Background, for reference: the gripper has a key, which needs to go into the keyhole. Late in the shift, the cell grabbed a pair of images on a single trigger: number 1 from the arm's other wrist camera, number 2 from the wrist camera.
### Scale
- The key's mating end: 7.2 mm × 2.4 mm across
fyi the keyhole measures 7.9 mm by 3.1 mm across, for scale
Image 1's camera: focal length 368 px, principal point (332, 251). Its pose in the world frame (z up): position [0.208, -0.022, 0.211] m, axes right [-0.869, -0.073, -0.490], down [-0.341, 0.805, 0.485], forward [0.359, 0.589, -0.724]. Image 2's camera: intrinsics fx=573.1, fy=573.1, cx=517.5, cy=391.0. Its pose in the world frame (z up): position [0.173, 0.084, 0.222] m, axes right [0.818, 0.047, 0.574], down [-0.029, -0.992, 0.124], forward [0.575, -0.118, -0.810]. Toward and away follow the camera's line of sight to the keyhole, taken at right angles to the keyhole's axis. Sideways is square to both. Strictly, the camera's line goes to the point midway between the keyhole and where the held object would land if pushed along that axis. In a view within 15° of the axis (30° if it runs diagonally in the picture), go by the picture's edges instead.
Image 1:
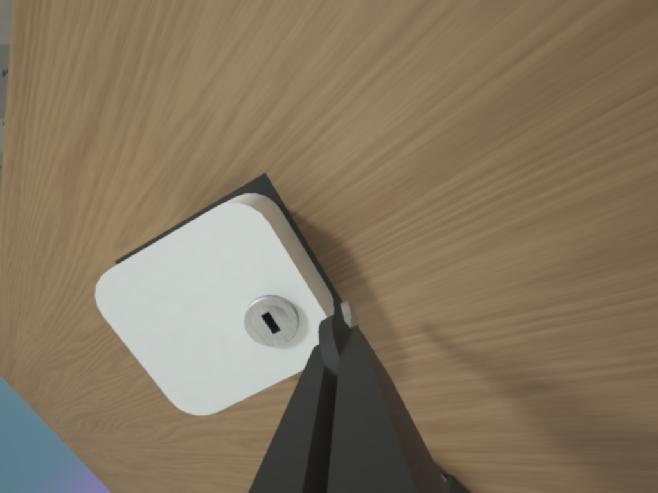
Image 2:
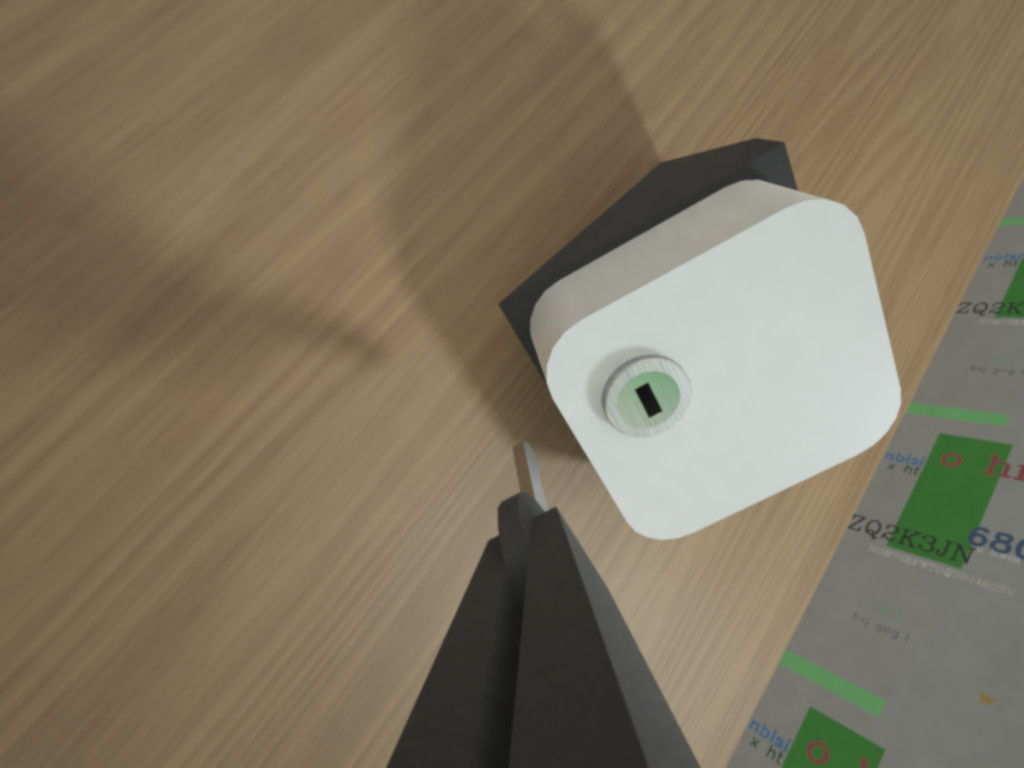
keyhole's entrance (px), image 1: (270, 322)
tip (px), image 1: (348, 306)
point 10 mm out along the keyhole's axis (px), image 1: (265, 337)
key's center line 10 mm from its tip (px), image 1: (350, 321)
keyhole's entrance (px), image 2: (648, 400)
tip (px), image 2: (524, 448)
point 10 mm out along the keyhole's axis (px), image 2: (665, 425)
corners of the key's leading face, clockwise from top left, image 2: (516, 447), (527, 442), (532, 449), (521, 455)
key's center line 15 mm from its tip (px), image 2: (534, 495)
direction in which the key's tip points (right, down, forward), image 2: [-0.11, -0.46, 0.88]
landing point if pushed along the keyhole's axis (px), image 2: (522, 438)
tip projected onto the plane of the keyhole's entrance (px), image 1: (348, 302)
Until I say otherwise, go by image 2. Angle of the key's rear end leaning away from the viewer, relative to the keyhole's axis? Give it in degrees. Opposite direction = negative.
0
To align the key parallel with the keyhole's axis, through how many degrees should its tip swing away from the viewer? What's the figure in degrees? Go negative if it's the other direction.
0
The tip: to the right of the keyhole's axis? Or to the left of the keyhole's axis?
left
